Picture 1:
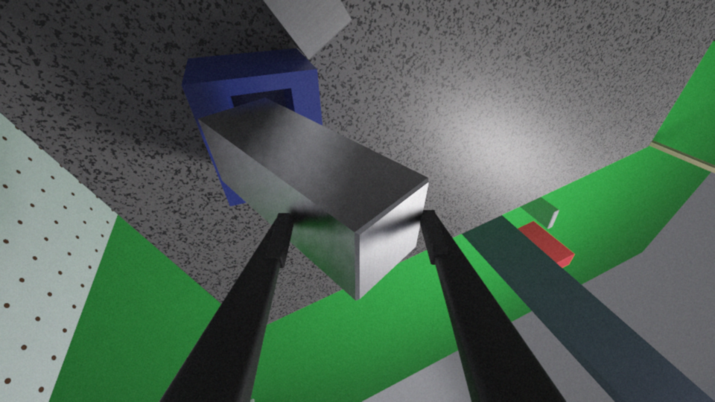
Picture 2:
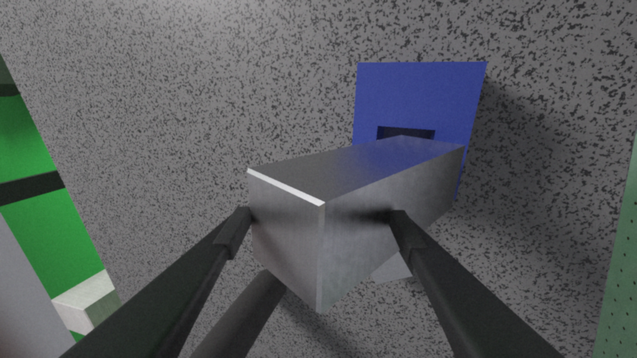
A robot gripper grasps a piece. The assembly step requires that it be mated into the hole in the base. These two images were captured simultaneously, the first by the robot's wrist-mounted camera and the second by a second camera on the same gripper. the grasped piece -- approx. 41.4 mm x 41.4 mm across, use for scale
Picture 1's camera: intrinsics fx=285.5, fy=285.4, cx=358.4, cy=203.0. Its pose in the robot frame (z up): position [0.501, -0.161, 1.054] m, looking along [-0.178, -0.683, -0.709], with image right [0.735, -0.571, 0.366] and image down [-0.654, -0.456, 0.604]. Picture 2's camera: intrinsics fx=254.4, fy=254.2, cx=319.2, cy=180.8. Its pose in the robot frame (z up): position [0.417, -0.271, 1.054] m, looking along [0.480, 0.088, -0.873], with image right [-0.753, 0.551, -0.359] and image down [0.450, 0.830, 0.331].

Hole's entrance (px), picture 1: (266, 121)
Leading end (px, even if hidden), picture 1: (242, 139)
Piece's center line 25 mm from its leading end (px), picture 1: (263, 153)
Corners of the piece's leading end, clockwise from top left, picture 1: (199, 119), (262, 99), (275, 154), (222, 177)
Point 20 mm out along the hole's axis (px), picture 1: (270, 133)
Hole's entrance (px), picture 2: (401, 154)
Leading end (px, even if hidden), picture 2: (426, 169)
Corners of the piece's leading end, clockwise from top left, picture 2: (403, 136), (463, 146), (450, 205), (396, 188)
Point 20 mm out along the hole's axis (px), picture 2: (399, 161)
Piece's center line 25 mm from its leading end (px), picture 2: (408, 178)
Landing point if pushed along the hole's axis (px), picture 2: (425, 160)
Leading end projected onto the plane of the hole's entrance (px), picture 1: (239, 122)
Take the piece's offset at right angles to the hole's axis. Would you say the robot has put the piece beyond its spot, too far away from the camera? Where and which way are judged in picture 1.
No
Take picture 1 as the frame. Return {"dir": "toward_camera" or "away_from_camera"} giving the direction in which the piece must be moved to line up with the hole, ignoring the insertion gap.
{"dir": "away_from_camera"}
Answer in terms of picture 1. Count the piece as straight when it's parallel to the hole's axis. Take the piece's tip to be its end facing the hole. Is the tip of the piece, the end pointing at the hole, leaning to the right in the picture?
No
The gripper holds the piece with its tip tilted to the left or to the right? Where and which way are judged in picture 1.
The tip is tilted to the left.
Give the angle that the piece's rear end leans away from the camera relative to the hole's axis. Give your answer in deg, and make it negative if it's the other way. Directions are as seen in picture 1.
1
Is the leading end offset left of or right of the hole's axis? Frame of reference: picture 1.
Left
